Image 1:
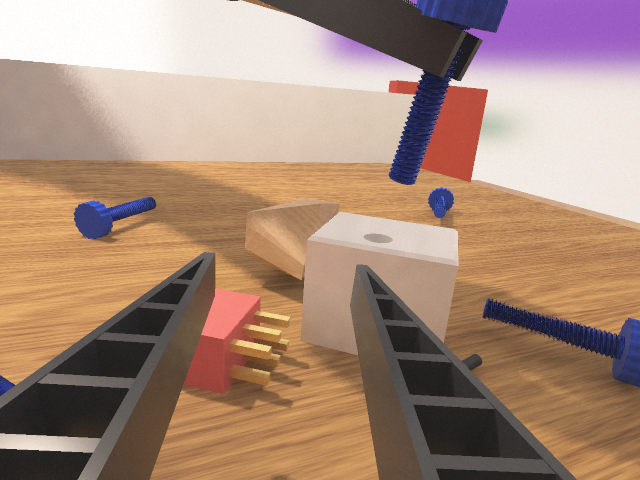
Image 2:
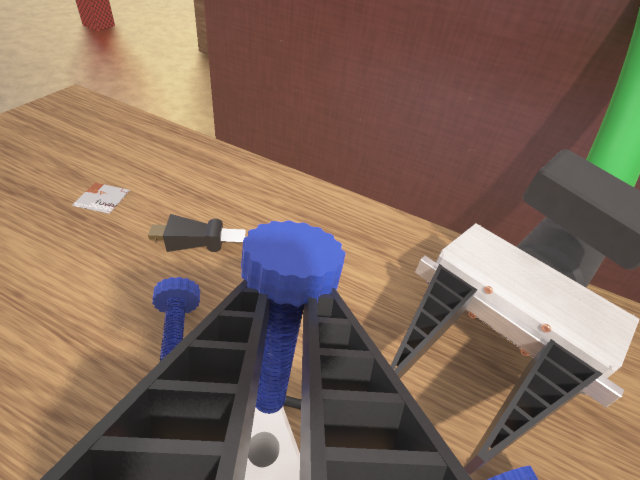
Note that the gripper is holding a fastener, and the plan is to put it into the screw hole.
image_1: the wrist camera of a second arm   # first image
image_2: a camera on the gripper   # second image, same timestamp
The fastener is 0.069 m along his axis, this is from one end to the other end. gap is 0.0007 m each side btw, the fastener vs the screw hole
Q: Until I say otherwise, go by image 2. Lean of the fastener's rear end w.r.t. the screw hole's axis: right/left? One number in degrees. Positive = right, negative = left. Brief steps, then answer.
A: Leading end at (268, 400)
50 mm back along its center line: (286, 297)
If it were straight, that would be at (273, 328)
The difference has a component of 12.3 px right
At about 3.44 px/mm, that's 12.3 / 3.44 = 3.6 mm
Its rear end leans asin(3.6 / 50) = 4° that way, so its leading end points left
Answer: 4
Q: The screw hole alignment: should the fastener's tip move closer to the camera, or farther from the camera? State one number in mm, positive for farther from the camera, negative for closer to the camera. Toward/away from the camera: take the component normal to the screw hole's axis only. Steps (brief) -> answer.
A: Image 2: leading end at (268, 400), screw hole at (263, 449)
Image 1: leading end at (401, 179), screw hole at (378, 238)
Let g be the gap along the axis, d the offset away from image 2's camera, and s the offset to the right in image 2
s ≈ 1.2 mm
In image 2 it looks 15.9 mm out along the axis: 0.27 g + 0.96 d - 0.01 s = 15.9
In image 1 it looks 25.8 mm out along the axis: 0.95 g - 0.15 d - 0.27 s = 25.8
Solving: g = 28.8 mm, d = 8.5 mm
Answer: -8.5
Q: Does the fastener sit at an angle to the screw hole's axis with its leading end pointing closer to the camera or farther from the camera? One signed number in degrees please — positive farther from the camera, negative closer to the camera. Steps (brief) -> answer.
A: If it were straight, the fastener would be seen about 22° from end-on
It's seen about 36° from end-on
Its rear end leans 36 - 22 = 14° farther from the camera, so its leading end points closer to the camera
Answer: -14
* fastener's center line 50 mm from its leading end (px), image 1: (444, 51)
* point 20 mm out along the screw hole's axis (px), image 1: (383, 195)
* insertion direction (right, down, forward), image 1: [-0.07, 0.95, 0.31]
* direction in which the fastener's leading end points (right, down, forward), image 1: [-0.20, 0.84, 0.50]
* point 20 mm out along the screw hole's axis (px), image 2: (264, 432)
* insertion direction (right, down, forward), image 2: [-0.12, 0.70, 0.71]
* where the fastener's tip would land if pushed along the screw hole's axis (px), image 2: (267, 427)
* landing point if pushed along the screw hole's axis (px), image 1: (393, 243)
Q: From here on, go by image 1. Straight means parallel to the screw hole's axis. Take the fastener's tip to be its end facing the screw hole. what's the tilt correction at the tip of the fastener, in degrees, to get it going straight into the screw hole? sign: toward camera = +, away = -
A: +10°
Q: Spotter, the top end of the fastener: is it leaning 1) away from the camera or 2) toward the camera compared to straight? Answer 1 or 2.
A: 2
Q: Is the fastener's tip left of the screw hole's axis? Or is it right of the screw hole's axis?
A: right
